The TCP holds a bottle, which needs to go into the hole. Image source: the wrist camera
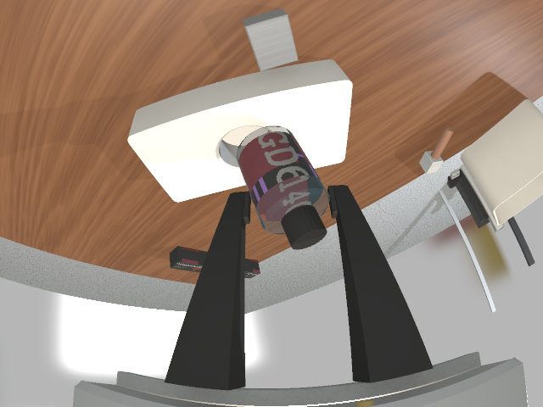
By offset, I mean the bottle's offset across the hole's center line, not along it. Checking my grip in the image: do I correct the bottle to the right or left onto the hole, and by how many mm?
Left, 9.4 mm
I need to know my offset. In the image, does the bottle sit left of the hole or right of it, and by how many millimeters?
Right of it, 9.4 mm
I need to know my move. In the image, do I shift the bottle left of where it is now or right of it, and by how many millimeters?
Left of it, 9.4 mm
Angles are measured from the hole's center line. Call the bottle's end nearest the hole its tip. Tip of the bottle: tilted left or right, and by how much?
Left by 9°
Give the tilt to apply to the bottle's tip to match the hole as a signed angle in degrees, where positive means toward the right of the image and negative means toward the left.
+9°
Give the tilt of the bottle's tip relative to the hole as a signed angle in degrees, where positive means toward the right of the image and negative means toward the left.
-9°
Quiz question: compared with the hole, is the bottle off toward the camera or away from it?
Toward it
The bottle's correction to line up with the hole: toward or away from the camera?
Away
